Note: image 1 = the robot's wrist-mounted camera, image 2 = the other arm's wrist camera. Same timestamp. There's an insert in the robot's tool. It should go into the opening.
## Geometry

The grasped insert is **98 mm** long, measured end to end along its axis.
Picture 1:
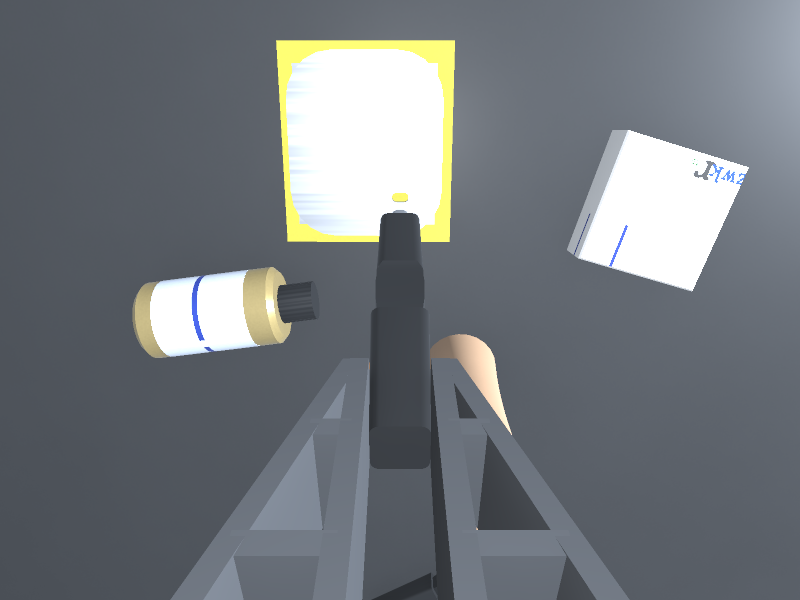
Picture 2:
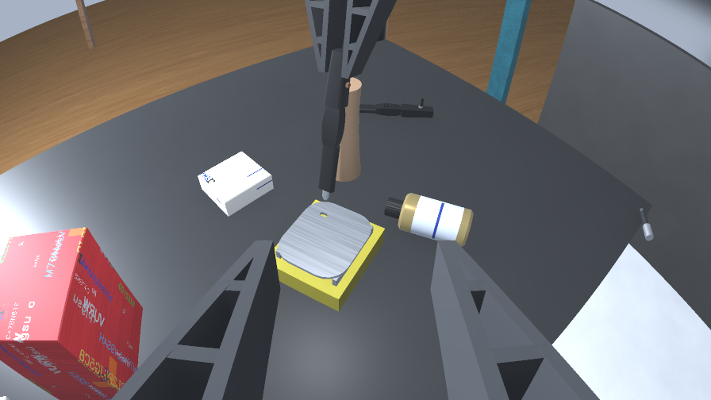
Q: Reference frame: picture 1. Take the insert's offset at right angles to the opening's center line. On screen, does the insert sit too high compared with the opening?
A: No
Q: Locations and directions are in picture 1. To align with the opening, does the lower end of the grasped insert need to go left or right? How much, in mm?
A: 0 mm
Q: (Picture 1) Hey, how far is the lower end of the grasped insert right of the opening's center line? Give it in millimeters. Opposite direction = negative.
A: 0
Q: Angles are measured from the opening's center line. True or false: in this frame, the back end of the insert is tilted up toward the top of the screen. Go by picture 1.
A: False
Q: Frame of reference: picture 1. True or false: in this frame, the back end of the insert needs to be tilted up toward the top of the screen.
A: True
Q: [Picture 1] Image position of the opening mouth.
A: (400, 197)
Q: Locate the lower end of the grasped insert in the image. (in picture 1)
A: (400, 210)
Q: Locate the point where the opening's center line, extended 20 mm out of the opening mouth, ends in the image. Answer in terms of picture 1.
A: (399, 205)
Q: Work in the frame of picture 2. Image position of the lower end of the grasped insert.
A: (325, 199)
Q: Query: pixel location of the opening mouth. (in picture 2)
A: (323, 214)
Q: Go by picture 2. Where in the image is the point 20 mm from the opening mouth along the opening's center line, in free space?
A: (322, 193)
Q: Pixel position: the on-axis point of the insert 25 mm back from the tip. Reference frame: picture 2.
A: (328, 166)
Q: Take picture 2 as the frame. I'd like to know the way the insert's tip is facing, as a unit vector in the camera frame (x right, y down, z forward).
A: [-0.13, 0.83, 0.54]
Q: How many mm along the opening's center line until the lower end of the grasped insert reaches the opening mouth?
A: 12 mm
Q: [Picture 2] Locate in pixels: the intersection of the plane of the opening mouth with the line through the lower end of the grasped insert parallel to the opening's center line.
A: (325, 212)
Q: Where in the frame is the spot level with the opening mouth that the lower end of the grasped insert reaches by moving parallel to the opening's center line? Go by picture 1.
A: (400, 205)
